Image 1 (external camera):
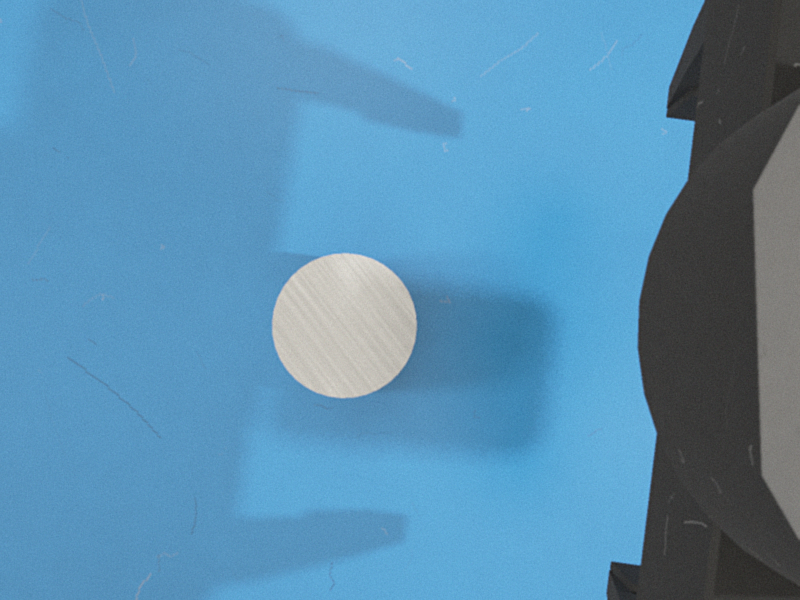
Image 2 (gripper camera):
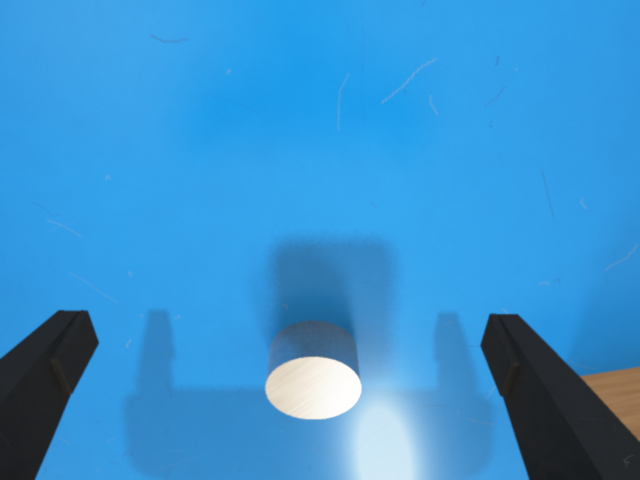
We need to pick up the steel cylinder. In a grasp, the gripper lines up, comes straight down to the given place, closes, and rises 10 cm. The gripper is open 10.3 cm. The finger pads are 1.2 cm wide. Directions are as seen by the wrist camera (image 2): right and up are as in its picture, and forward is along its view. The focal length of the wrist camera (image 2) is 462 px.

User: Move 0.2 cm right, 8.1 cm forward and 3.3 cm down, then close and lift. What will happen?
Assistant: It's held firmly, and lifts cleanly.

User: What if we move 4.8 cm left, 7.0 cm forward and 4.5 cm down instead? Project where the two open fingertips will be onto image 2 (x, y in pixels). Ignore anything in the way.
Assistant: (60, 402) and (309, 403)

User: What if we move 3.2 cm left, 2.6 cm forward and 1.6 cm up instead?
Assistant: (34, 259) and (357, 263)

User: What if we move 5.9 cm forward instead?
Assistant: (168, 297) and (430, 300)

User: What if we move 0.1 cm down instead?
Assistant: (94, 330) and (484, 333)
